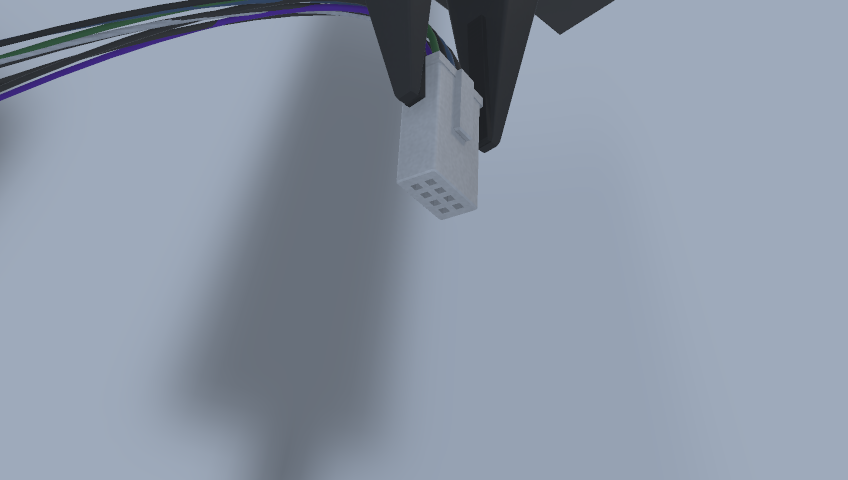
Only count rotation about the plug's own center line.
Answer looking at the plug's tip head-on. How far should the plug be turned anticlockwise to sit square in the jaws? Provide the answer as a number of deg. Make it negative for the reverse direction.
12
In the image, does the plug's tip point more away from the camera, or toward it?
toward
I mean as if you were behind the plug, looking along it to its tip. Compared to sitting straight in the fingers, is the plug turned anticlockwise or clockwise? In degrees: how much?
anticlockwise, 12°
